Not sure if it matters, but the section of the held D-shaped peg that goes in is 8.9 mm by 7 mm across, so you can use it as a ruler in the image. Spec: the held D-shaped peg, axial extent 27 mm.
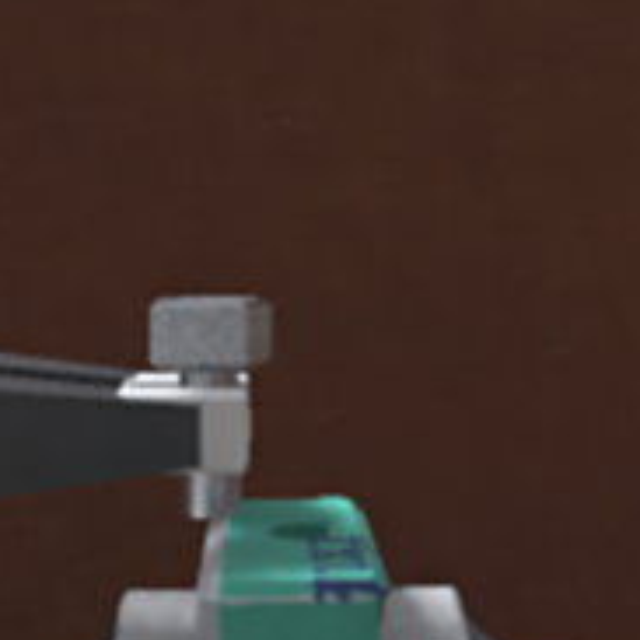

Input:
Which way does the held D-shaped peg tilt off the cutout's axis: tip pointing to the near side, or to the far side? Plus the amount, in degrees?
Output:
Near side, 1 degree

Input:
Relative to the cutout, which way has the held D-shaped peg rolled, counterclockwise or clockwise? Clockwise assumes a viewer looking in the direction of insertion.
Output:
Clockwise

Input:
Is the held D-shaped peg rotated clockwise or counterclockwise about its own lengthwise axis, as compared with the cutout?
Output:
Clockwise

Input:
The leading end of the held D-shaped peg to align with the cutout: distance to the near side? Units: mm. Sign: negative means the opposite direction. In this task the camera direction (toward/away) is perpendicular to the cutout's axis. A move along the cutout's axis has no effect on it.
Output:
11

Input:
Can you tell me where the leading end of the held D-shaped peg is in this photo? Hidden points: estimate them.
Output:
(214, 511)

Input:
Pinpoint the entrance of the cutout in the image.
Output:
(308, 531)

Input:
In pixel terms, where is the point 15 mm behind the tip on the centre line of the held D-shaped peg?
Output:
(213, 396)

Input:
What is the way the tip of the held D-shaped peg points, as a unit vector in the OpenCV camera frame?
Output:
[0.01, 1.00, 0.03]

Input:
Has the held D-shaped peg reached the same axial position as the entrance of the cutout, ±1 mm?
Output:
Yes

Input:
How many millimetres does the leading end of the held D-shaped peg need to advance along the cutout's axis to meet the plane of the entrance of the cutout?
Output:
0 mm

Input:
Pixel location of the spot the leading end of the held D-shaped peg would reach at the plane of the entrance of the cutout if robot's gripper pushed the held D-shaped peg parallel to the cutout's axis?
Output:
(214, 512)
